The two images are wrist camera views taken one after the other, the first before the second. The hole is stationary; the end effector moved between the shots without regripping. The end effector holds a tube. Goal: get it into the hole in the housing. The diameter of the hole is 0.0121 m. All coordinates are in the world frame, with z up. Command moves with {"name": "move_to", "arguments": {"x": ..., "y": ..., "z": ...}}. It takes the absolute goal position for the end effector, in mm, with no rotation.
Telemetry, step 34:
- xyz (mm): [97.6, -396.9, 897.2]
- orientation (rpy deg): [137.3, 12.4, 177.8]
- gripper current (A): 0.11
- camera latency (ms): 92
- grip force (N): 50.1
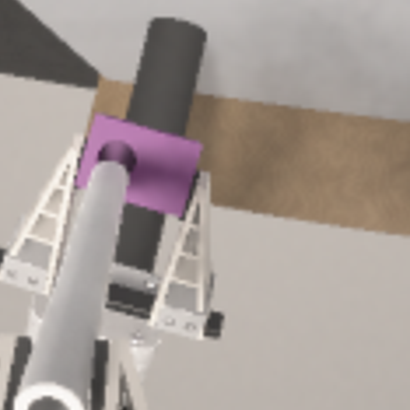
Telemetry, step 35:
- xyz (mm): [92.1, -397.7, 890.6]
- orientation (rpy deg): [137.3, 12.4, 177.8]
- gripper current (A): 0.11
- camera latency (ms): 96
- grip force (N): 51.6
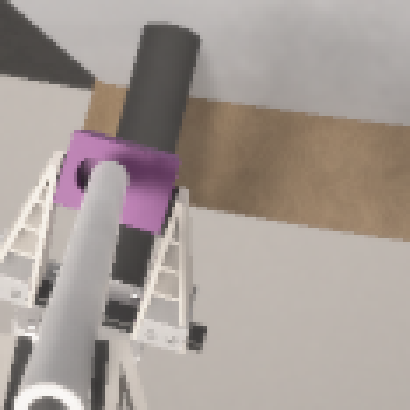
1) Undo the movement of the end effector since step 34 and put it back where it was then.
{"name": "move_to", "arguments": {"x": 97.6, "y": -396.9, "z": 897.2}}
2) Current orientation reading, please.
[137.3, 12.4, 177.8]
